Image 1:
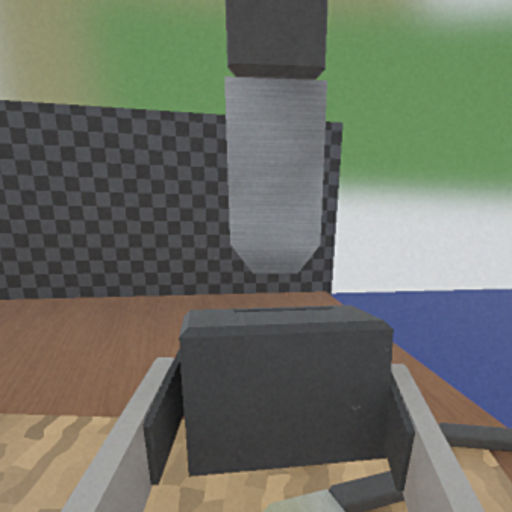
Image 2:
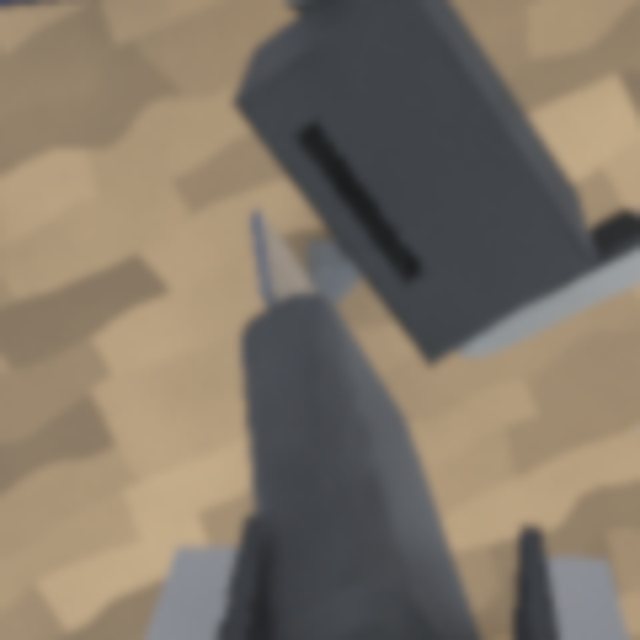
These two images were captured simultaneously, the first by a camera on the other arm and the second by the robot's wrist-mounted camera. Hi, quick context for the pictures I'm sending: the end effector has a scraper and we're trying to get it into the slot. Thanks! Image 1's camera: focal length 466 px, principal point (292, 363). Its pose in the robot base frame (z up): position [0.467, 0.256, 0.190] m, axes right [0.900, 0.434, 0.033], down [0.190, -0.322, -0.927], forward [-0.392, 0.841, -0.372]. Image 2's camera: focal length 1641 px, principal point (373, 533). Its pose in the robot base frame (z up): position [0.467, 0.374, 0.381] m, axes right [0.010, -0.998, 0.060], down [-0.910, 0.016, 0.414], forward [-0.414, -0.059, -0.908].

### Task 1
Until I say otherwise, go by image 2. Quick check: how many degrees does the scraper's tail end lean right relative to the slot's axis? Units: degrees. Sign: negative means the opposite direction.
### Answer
6
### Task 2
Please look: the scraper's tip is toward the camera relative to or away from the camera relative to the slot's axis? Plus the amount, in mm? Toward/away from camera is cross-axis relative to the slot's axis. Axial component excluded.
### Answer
away, 7.8 mm
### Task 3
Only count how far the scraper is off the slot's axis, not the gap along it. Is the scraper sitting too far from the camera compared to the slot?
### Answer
Yes
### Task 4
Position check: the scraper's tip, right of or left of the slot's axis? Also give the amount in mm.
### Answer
left, 6.8 mm
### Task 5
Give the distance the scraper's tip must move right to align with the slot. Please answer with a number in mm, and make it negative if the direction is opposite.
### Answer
6.8
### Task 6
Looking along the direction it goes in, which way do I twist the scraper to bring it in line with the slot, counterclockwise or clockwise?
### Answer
Twist it 5° counterclockwise.
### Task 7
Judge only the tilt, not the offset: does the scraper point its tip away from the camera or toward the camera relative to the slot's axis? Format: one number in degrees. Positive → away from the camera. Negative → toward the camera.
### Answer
6
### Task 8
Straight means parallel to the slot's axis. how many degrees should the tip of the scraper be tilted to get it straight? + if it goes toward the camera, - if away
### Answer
+6°
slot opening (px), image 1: (284, 309)
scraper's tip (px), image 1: (275, 273)
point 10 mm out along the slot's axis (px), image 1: (284, 270)
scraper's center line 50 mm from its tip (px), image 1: (276, 60)
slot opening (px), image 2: (360, 205)
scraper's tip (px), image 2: (300, 272)
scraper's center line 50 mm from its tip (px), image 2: (327, 397)
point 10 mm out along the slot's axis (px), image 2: (358, 229)
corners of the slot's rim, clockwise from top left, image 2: (294, 135), (314, 121), (425, 272), (404, 286)
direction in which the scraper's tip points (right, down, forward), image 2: [-0.10, -0.41, 0.91]
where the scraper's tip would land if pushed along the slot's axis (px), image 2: (304, 251)
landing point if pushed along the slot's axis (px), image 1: (275, 304)
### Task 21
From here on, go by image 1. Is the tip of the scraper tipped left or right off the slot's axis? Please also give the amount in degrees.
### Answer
left, 1 degree
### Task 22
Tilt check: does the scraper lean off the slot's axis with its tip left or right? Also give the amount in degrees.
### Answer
left, 1 degree
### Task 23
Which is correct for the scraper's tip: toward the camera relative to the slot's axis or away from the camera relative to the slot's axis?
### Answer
away
